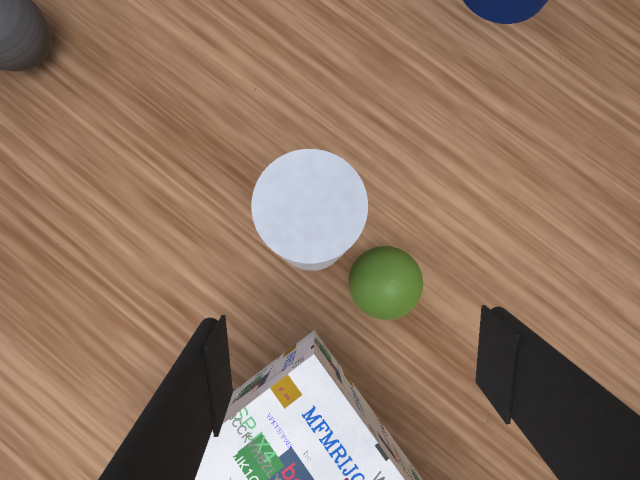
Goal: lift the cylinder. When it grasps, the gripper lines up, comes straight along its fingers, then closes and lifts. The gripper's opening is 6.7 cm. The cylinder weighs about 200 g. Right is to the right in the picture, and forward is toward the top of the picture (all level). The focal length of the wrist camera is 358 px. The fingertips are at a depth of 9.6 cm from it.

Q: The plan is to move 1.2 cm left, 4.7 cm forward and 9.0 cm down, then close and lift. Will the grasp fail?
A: No

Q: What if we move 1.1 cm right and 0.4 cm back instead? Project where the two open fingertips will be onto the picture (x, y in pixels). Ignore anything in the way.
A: (269, 369) and (518, 359)

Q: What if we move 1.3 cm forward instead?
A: (230, 303) and (475, 294)

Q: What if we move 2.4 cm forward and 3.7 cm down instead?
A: (254, 270) and (430, 263)

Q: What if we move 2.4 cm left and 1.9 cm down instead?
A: (169, 342) and (378, 334)
